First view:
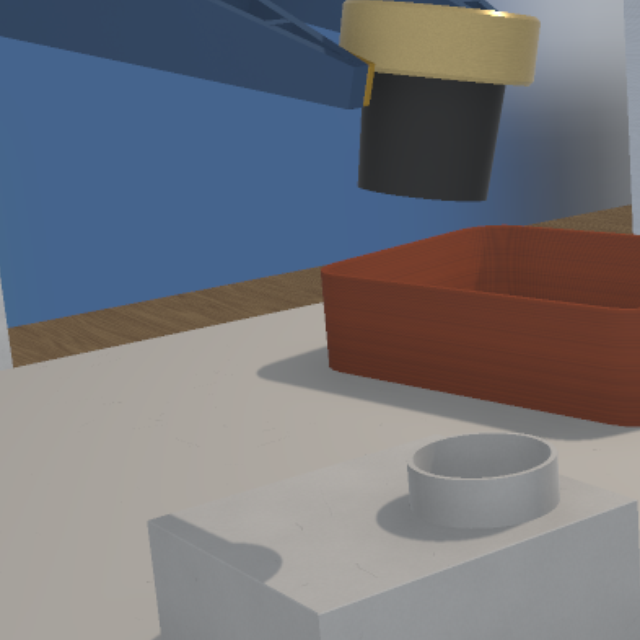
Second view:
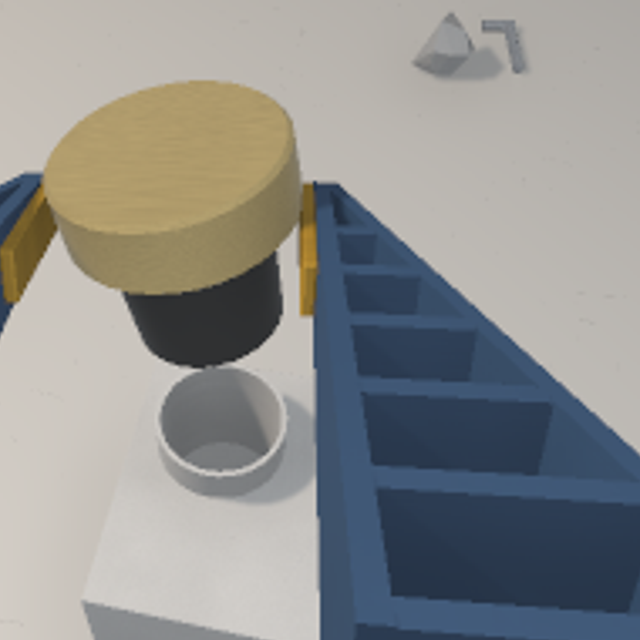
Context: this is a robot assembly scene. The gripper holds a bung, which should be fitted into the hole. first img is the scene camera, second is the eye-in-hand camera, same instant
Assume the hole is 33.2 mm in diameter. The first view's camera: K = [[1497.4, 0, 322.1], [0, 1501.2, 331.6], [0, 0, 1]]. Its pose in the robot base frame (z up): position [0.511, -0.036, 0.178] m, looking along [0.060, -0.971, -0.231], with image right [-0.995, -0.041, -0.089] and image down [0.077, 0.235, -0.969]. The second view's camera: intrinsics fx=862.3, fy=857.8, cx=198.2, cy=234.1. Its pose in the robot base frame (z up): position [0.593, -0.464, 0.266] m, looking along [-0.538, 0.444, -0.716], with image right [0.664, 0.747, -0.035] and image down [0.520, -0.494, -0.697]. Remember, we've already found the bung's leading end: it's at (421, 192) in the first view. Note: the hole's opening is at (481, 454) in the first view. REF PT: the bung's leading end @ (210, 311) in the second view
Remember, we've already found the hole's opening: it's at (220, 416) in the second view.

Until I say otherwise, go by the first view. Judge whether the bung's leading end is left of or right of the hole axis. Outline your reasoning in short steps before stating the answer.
Lower end at (421, 192), hole at (481, 454)
Gap along the axis ≈ 62.6 mm
Pushed straight in, it lands at (440, 444)
Its miss has a component of 39.9 px left
Scale that way ≈ 4.12 px/mm
Offset = 39.9 / 4.12 = 9.7 mm
Answer: Left
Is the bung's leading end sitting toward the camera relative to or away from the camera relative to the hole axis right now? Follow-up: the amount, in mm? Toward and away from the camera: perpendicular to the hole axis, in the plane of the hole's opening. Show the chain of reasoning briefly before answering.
The first view: lower end at (421, 192), hole at (481, 454)
The second view: lower end at (210, 311), hole at (220, 416)
Let g be the gap along the axis, d the offset away from the first view's camera, and s the offset to the right in the first view
s ≈ -9.7 mm
In the first view it looks 62.6 mm out along the axis: 0.95 g + 0.32 d = 62.6
In the second view it looks -1.6 mm across the axis (right is positive): -0.77 d - 0.64 s = -1.6
Solving: g = 62.5 mm, d = 10.1 mm
Answer: 10.1 mm away
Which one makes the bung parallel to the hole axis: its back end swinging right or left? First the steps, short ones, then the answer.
Lower end at (421, 192)
30 mm back along its center line: (435, 64)
If it were straight, that would be at (412, 64)
The difference has a component of 23.3 px right
At about 4.3 px/mm, that's 23.3 / 4.3 = 5.4 mm
Its back end leans asin(5.4 / 30) = 10° that way, so its lower end points left
Answer: Left
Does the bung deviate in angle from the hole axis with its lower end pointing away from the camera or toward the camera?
Toward
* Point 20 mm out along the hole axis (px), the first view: (475, 374)
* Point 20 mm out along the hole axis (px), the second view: (219, 374)
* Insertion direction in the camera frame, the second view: [0.04, 0.70, 0.72]
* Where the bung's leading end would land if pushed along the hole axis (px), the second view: (216, 462)
